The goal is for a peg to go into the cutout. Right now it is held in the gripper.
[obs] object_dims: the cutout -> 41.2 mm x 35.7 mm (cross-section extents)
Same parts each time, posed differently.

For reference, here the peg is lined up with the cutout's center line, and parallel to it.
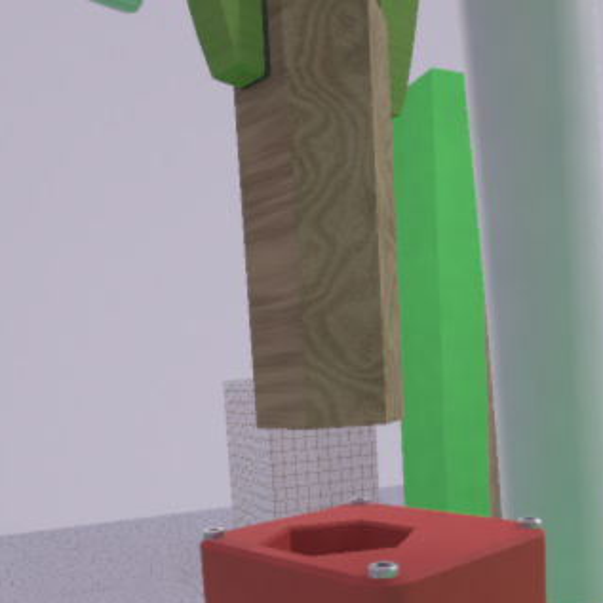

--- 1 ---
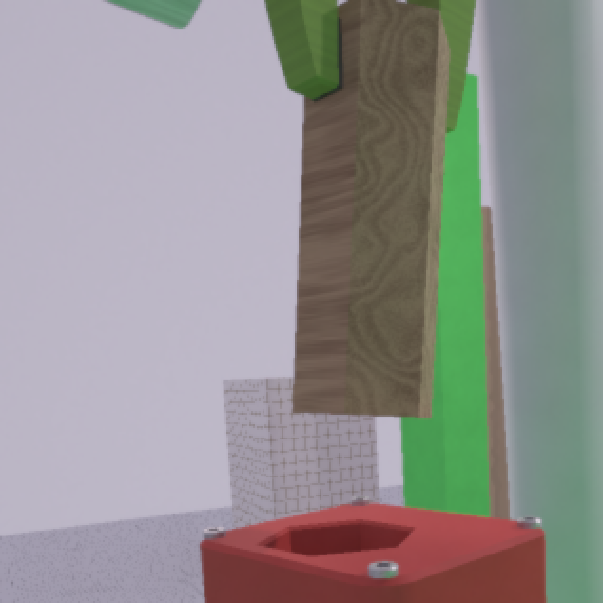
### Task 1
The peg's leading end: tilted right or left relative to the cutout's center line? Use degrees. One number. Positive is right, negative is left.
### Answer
-5
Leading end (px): (363, 415)

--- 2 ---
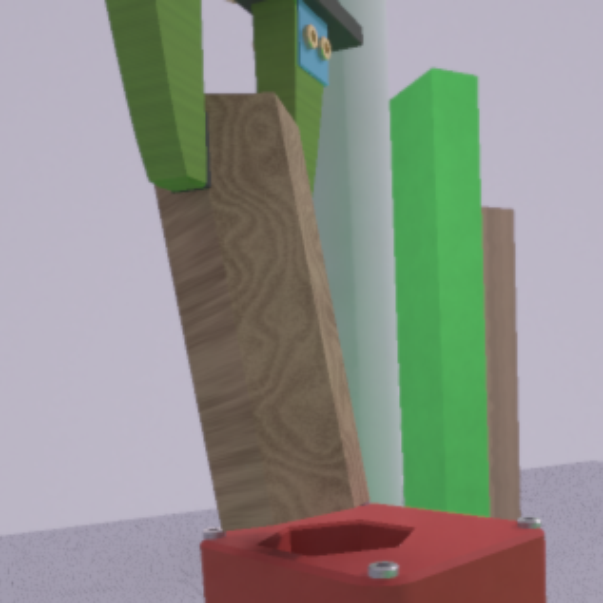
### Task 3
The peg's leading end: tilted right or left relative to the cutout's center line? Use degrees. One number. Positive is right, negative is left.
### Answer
+8
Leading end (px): (298, 515)

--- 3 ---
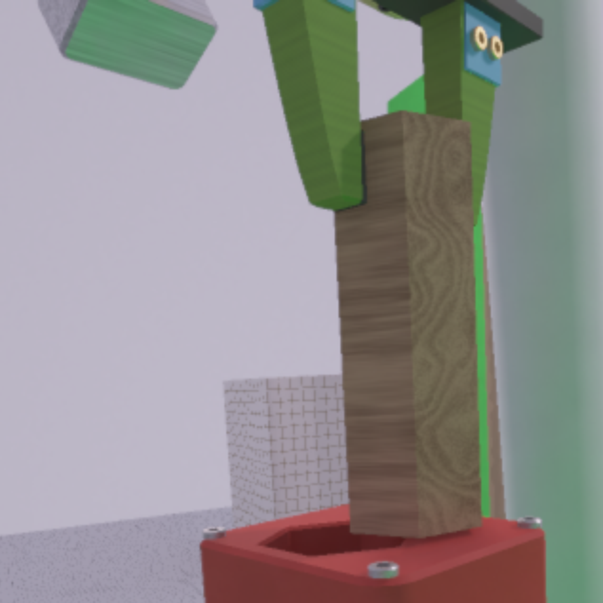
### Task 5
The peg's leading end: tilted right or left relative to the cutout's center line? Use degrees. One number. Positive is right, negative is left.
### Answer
0
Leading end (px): (413, 521)

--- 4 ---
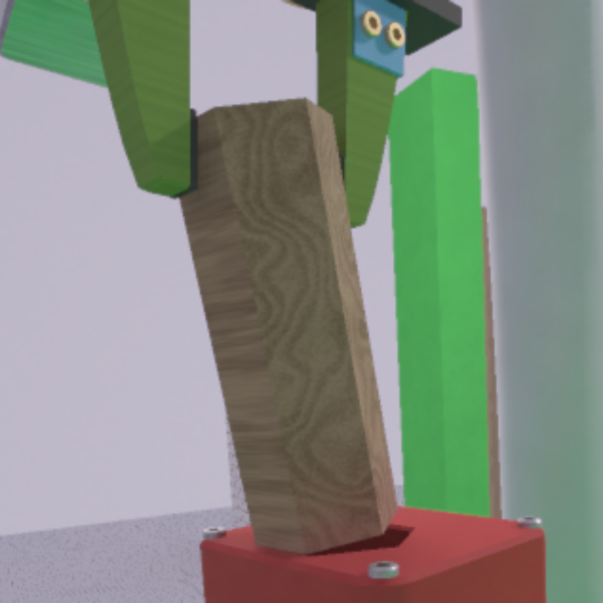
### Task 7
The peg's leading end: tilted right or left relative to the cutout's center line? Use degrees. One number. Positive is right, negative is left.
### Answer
+7
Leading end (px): (328, 526)

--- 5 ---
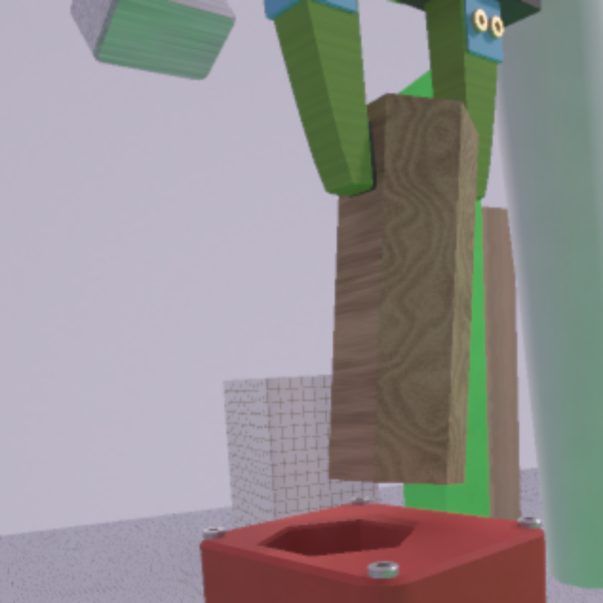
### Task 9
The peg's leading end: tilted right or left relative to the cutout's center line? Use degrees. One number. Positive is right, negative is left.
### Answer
-5
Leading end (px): (397, 481)
